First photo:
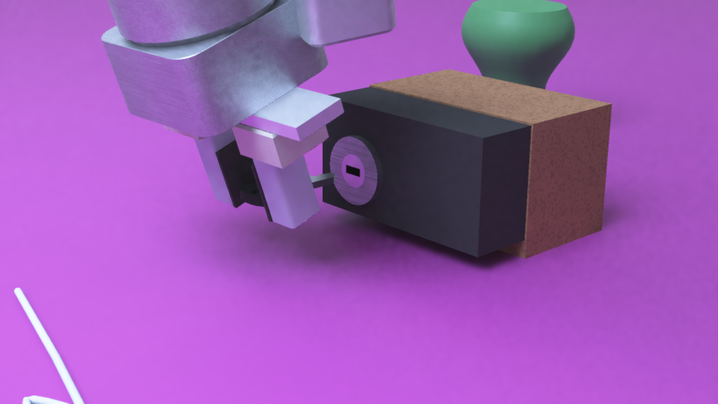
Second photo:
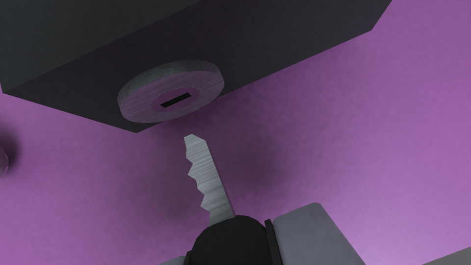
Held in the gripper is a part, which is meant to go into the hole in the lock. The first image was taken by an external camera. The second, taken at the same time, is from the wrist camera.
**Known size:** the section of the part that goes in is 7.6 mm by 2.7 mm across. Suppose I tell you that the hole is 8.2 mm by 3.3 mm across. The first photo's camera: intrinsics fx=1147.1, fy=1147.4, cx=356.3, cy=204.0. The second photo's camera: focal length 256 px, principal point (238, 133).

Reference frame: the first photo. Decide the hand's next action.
It's lined up and straight, so guide it straight in.

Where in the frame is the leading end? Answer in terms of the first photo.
(333, 176)

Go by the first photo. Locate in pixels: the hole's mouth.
(353, 170)

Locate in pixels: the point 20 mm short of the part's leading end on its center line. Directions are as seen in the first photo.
(293, 186)

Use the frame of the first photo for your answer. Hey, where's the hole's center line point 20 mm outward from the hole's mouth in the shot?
(315, 180)

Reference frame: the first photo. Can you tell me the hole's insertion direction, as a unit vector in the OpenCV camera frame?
[0.73, -0.21, 0.65]

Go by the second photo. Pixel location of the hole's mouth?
(175, 100)

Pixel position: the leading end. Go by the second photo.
(189, 136)

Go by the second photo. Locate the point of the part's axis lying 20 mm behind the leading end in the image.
(216, 210)

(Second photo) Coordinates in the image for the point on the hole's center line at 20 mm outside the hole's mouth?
(201, 169)

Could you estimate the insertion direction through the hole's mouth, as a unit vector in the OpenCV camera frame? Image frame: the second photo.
[-0.37, -0.91, 0.19]

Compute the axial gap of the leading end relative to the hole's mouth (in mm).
10.6

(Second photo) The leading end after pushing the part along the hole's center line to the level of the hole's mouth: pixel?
(176, 100)

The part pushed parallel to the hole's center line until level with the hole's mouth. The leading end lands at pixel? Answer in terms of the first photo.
(353, 171)

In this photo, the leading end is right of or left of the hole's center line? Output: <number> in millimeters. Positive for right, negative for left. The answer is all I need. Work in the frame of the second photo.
0.0

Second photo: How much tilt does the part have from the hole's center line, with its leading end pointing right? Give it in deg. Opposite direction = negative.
0
